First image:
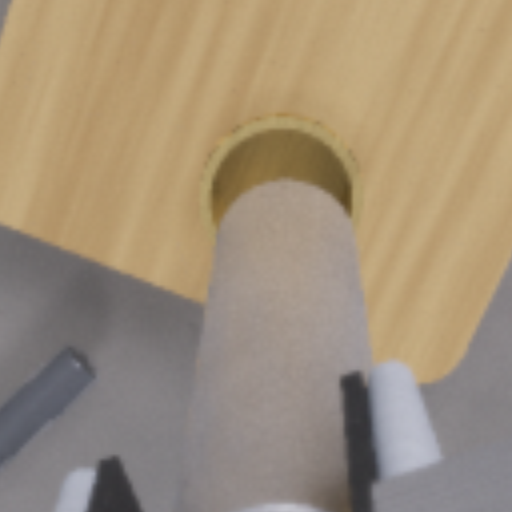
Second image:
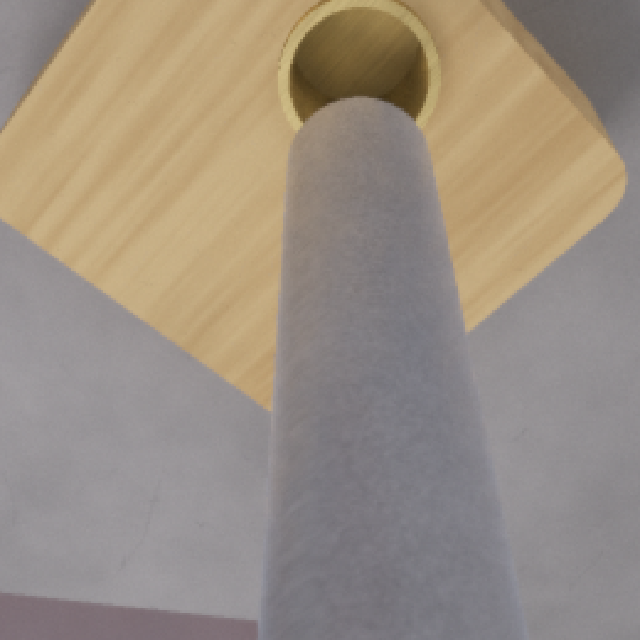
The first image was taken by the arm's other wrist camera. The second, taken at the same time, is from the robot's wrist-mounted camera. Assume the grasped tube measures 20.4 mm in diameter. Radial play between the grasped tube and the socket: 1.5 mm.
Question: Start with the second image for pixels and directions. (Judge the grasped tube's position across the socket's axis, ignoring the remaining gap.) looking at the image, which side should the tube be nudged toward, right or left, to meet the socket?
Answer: right
